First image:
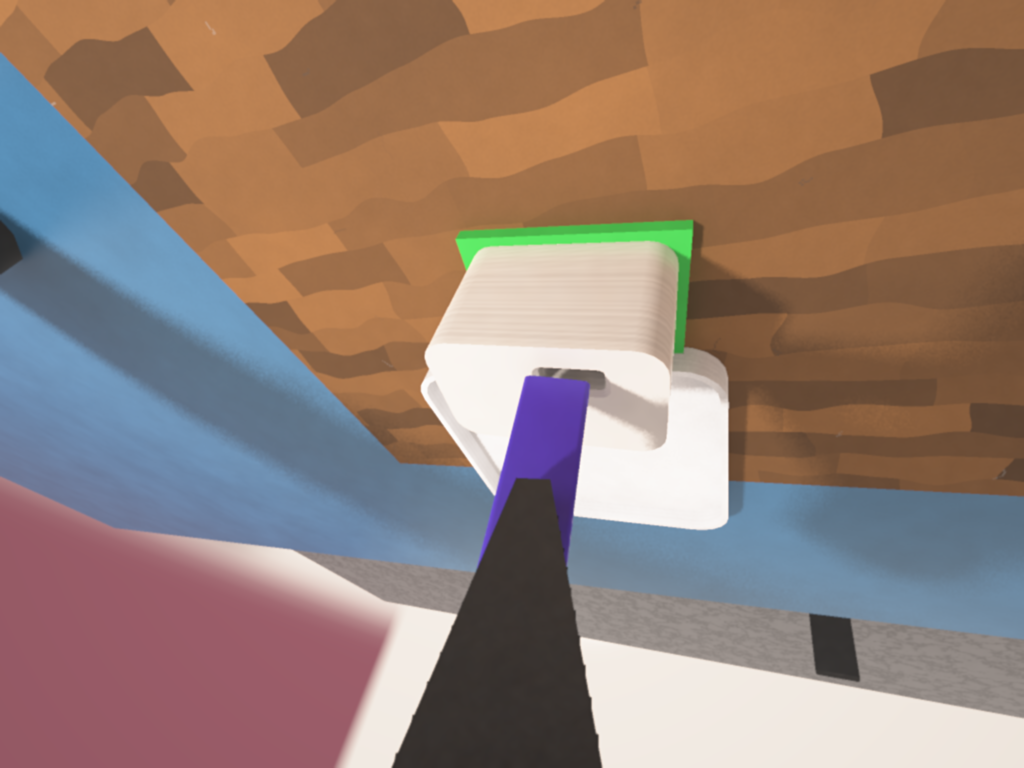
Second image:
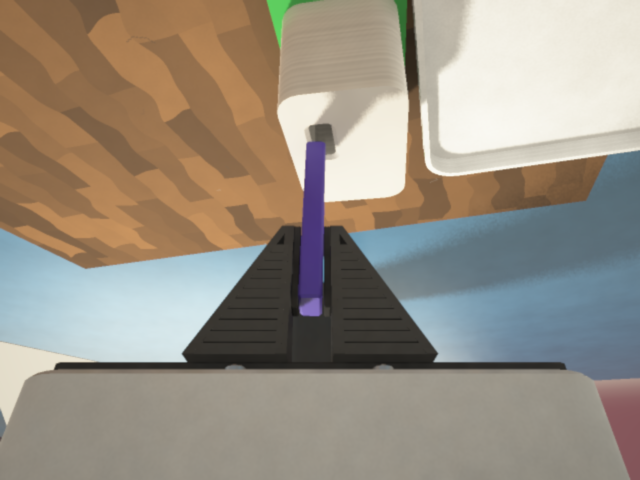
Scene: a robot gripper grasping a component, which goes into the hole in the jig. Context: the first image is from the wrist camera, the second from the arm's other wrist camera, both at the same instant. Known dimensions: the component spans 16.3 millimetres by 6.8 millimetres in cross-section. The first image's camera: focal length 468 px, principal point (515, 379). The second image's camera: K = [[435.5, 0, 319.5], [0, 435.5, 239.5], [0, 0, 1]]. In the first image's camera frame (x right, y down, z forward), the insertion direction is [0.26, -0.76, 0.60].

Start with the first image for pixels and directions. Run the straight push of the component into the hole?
No. Swing the component's back end 3 degrees left, pivoting on its leading end. Twist it 8 degrees counterclockwise, as seen from its back end. Shift the component 0.0032 m right and 0.0020 m away from the camera. Then push it straight in.

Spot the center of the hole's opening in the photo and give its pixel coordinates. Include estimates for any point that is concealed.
(570, 382)

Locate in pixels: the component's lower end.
(557, 384)

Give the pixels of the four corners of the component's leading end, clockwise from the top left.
(528, 374), (587, 381), (586, 394), (528, 388)

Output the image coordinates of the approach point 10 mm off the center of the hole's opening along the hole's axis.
(563, 413)

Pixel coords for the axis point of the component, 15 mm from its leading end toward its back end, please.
(547, 434)

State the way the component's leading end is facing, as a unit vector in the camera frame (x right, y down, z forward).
[0.20, -0.75, 0.63]

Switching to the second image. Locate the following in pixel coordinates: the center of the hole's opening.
(322, 143)

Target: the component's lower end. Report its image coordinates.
(316, 155)

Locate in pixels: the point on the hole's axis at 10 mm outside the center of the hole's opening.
(322, 166)

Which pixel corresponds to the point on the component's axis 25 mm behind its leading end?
(313, 213)

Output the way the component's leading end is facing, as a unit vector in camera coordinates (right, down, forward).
[0.02, -0.87, 0.49]

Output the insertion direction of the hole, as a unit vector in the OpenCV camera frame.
[0.00, -0.90, 0.44]

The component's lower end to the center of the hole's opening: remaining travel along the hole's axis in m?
0.0033 m

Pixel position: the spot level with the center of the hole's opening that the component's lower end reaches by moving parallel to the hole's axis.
(316, 148)

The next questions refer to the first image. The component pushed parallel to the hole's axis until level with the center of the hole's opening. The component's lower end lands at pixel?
(559, 374)

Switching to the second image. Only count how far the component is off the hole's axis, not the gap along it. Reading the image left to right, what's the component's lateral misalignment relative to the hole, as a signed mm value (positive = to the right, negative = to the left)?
-2.4 mm
